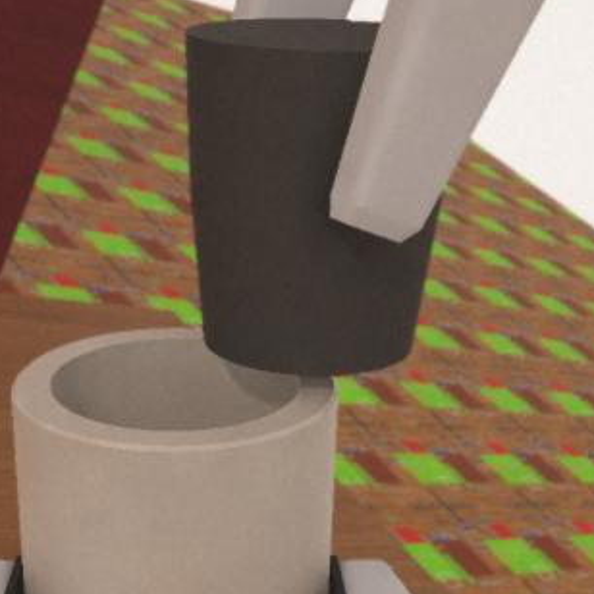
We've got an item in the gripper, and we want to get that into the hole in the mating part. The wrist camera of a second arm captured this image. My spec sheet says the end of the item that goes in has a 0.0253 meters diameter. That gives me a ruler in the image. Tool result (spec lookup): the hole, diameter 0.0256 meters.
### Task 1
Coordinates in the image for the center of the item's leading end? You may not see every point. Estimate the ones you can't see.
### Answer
(307, 341)
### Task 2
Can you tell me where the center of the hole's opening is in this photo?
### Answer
(175, 381)
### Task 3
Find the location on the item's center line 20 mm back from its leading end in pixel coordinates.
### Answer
(317, 148)
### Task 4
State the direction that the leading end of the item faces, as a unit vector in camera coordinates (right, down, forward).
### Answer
[-0.02, 0.91, 0.42]
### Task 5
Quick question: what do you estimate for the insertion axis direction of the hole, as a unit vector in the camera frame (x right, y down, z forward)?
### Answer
[0.00, 0.89, 0.45]
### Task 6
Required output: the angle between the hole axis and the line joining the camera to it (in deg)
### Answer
68.5°
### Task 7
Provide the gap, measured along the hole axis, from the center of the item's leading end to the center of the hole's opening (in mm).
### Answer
2.1 mm
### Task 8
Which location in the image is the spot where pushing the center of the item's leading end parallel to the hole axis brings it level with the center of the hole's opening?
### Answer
(306, 359)
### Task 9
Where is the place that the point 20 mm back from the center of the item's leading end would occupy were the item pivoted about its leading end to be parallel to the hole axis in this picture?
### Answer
(314, 149)
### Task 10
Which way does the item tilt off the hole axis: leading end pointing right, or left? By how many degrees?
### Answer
left, 1.1°
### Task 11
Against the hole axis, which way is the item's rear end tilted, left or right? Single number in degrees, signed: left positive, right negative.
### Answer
-1.1
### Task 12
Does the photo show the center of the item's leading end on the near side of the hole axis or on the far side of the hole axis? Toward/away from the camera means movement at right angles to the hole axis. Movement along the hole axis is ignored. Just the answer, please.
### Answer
far side
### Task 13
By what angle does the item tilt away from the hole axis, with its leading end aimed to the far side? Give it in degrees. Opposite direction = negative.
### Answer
-1.7
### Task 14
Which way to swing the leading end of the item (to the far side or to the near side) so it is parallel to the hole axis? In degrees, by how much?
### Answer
far side, 1.7°
